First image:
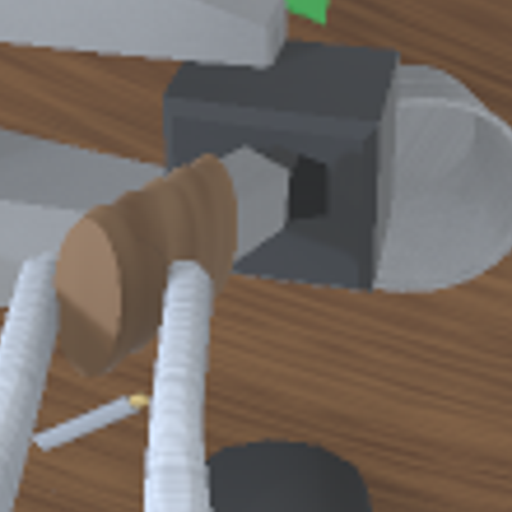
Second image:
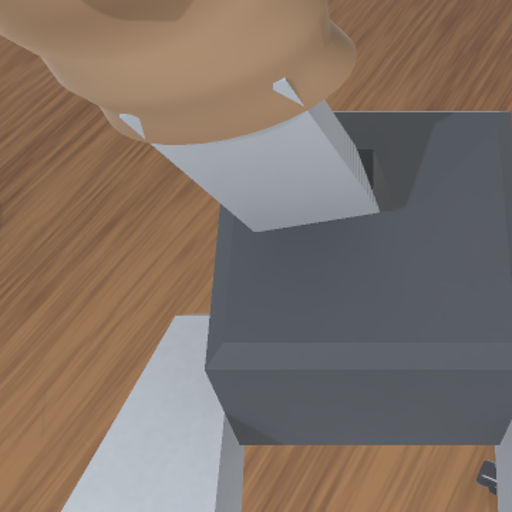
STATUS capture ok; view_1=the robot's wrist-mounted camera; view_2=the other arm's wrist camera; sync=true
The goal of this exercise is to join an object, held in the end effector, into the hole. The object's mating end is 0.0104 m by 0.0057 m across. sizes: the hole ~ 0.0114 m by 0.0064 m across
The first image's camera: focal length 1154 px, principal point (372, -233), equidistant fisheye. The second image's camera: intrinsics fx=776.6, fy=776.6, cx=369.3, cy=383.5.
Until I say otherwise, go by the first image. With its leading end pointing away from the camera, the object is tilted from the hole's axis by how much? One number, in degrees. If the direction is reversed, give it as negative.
14
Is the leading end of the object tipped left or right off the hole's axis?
right
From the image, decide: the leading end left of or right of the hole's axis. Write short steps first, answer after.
Leading end at (265, 193), hole at (300, 187)
Gap along the axis ≈ 3.0 mm
Pushed straight in, it lands at (271, 178)
Its miss has a component of 30.0 px left
Scale that way ≈ 8.64 px/mm
Offset = 30.0 / 8.64 = 3.5 mm
Answer: left
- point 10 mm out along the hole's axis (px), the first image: (282, 238)
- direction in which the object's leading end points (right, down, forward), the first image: [0.32, 0.08, 0.94]
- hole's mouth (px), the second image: (328, 179)
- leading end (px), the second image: (316, 190)
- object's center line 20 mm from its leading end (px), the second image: (183, 34)
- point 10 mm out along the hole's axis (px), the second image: (322, 90)
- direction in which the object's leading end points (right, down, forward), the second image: [0.30, 0.19, 0.94]
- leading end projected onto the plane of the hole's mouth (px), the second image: (319, 213)
